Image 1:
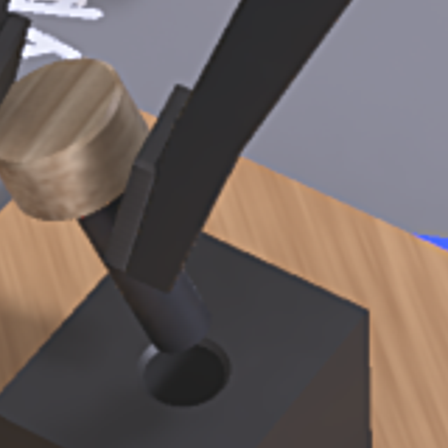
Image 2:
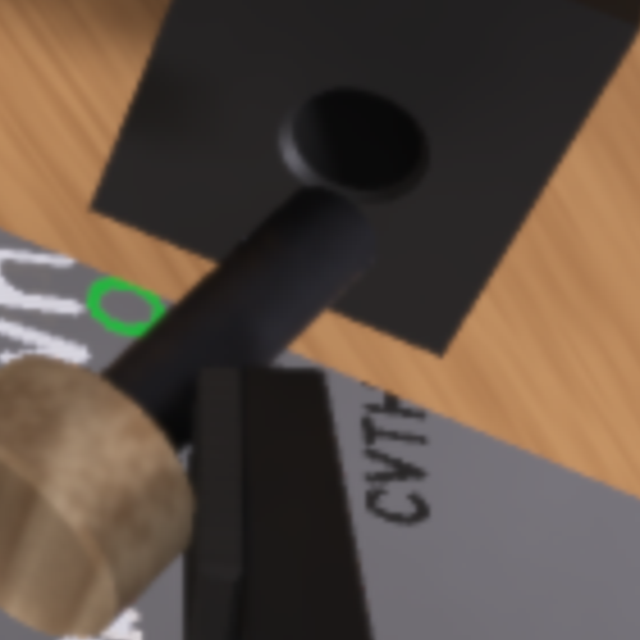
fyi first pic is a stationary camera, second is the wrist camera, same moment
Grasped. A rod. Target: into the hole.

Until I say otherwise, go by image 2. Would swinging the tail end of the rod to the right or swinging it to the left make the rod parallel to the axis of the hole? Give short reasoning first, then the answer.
Tip at [332, 229]
30 mm back along its center line: [23, 523]
If it were straight, that would be at [204, 587]
The difference has a component of 194.7 px to the left
At about 18.44 px/mm, that's 194.7 / 18.44 = 10.6 mm
Its tail end leans asin(10.6 / 30) = 21° that way, so its tip points to the right
Final answer: right
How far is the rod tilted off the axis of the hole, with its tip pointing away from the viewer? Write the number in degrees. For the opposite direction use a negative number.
-6
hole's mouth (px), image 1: [183, 370]
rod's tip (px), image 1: [181, 328]
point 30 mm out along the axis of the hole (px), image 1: [168, 168]
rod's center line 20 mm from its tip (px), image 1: [98, 192]
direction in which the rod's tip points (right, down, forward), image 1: [0.38, 0.74, 0.55]
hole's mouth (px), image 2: [353, 146]
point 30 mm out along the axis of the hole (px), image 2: [233, 479]
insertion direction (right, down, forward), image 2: [0.36, -0.65, 0.66]
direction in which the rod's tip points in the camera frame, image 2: [0.67, -0.56, 0.48]
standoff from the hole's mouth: 7.4 mm
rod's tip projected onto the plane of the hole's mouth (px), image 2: [358, 155]
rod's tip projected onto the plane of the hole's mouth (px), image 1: [184, 376]
